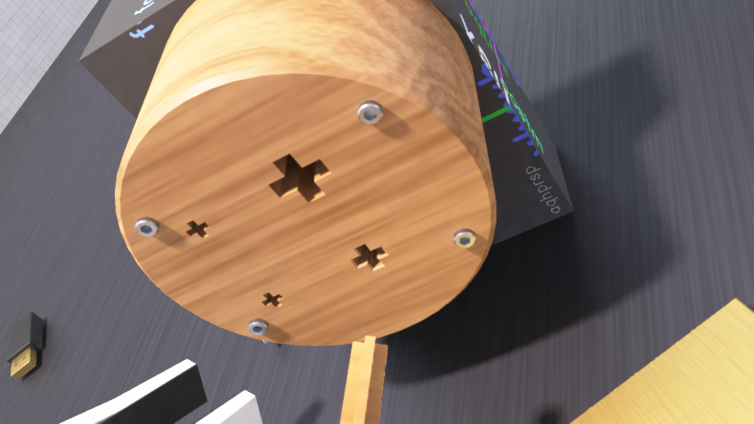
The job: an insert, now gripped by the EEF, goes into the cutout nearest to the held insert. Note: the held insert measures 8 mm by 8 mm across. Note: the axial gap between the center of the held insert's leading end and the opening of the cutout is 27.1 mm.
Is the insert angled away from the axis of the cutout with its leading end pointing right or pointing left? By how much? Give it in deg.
7° right

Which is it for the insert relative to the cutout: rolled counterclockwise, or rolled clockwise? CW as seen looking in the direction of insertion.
Clockwise

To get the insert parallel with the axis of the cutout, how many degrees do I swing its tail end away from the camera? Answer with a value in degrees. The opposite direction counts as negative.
-4

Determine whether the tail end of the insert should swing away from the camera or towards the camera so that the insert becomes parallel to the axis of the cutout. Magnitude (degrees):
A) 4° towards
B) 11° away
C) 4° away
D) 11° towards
A

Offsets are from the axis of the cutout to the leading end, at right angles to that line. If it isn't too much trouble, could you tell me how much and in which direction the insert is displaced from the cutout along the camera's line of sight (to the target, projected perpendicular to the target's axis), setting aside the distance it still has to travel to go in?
0.7 mm away from the camera

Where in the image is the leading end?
(370, 344)

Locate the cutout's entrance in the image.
(369, 257)

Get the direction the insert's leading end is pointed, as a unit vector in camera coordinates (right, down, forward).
[0.10, -0.70, 0.70]

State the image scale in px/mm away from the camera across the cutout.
2.8

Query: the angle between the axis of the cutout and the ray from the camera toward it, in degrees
45

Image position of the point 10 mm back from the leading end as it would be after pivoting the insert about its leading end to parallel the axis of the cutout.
(370, 381)

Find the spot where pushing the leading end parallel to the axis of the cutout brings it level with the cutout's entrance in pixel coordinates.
(370, 259)
